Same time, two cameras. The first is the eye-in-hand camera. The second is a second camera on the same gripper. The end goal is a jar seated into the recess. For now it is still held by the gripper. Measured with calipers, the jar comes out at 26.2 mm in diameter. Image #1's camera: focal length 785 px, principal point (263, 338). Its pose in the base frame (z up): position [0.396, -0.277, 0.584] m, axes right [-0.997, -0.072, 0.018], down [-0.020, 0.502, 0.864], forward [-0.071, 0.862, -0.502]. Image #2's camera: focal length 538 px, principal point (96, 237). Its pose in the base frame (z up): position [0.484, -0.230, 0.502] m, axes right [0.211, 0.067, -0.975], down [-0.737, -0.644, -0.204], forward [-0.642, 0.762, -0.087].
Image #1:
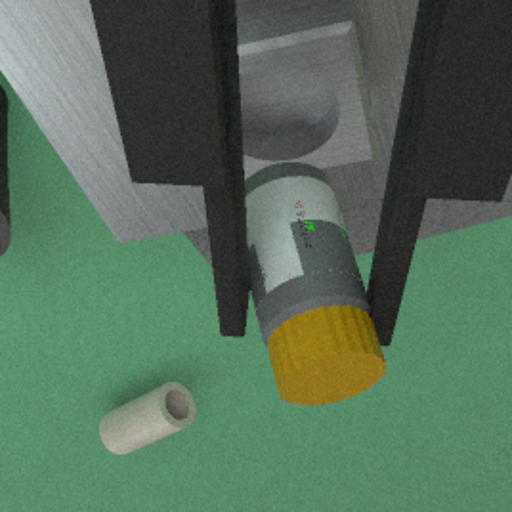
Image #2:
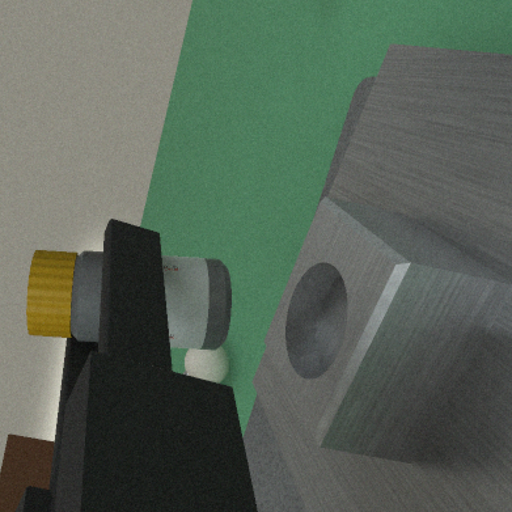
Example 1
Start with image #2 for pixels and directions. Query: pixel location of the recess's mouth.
(313, 319)

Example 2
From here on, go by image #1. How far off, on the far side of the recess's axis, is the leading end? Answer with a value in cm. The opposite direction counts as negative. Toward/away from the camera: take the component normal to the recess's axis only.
-0.2

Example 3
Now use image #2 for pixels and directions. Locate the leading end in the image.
(223, 304)

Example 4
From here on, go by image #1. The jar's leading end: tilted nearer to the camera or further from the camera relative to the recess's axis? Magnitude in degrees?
nearer, 1°

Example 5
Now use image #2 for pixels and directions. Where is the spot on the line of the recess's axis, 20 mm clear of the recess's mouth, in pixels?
(249, 306)

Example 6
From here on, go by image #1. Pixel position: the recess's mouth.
(277, 117)

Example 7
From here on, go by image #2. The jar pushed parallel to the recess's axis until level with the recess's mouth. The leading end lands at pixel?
(315, 323)

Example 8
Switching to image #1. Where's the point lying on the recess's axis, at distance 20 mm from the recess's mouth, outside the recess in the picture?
(279, 172)

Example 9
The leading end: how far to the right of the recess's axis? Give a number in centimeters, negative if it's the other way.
0.0

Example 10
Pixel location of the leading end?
(279, 192)

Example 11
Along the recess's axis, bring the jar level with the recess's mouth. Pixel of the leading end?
(276, 113)

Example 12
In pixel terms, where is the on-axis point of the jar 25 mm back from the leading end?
(301, 271)

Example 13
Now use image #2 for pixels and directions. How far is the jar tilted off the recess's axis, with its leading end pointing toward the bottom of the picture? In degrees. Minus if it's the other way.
-8

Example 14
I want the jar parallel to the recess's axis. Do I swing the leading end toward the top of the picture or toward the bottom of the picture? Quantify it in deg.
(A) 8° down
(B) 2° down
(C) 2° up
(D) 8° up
A

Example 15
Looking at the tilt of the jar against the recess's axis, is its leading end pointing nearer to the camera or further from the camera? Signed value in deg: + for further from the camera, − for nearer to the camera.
-7
